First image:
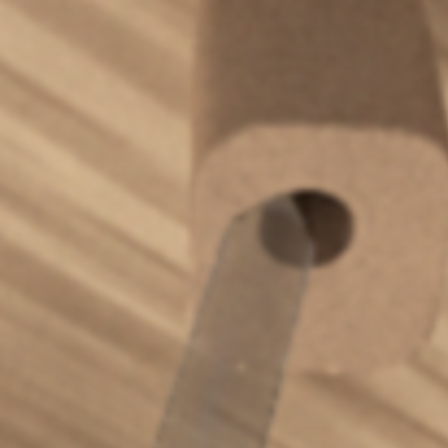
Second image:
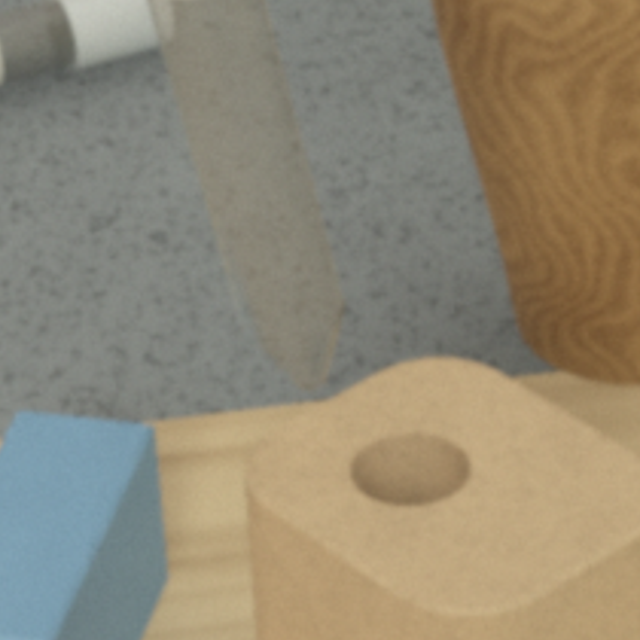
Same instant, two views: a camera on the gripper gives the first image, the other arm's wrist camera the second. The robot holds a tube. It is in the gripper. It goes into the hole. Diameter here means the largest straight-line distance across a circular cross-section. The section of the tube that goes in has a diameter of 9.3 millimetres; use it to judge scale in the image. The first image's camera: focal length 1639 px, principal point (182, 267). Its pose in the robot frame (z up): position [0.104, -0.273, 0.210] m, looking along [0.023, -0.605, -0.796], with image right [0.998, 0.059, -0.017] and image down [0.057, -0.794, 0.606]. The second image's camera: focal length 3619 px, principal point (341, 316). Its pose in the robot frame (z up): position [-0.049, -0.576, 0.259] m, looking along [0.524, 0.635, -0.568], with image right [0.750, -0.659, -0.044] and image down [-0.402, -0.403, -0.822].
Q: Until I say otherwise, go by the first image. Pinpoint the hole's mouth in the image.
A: (306, 229)

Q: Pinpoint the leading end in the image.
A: (281, 202)

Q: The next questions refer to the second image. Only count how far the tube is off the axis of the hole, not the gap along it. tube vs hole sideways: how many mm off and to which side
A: 8 mm, left

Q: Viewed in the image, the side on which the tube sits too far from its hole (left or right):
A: Left

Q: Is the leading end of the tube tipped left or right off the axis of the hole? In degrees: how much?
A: right, 9°

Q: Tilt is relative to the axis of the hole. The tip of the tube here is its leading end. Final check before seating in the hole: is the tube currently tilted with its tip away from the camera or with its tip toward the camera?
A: It is tilted with its tip 7° away from the camera.

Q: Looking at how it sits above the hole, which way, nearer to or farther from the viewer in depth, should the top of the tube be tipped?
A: Away from the viewer

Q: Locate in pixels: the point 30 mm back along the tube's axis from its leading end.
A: (241, 125)

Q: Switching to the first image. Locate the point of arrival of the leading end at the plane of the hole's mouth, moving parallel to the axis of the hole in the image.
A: (279, 163)

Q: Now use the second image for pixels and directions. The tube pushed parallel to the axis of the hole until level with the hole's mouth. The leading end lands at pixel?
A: (316, 447)

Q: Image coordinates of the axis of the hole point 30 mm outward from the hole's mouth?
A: (398, 188)

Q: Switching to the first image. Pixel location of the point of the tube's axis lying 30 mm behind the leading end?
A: (227, 385)

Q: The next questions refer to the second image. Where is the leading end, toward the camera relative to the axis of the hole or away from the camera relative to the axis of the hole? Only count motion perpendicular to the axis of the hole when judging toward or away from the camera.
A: away

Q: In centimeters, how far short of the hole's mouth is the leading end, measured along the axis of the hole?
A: 0.7 cm

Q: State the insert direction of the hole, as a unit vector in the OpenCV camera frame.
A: [0.04, 0.82, 0.57]

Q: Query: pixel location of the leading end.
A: (312, 382)

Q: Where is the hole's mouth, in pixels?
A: (410, 469)

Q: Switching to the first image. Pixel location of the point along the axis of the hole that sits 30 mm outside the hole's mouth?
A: (319, 413)
